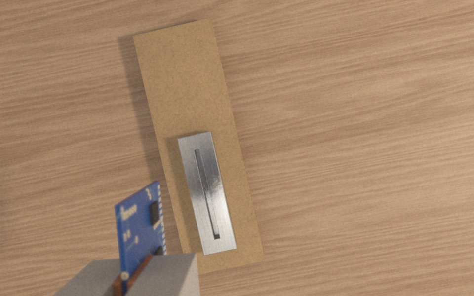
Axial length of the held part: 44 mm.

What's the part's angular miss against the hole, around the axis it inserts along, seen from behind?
8 degrees clockwise
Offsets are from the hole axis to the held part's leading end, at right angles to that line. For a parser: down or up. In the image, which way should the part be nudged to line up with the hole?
up
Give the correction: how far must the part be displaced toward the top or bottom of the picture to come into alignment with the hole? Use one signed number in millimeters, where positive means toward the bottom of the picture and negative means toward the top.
-6.4 mm
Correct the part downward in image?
No
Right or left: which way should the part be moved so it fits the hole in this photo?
right
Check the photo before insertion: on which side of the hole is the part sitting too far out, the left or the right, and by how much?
The left, 8.4 mm
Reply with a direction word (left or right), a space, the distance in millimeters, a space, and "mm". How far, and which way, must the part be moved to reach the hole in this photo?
right 8.4 mm
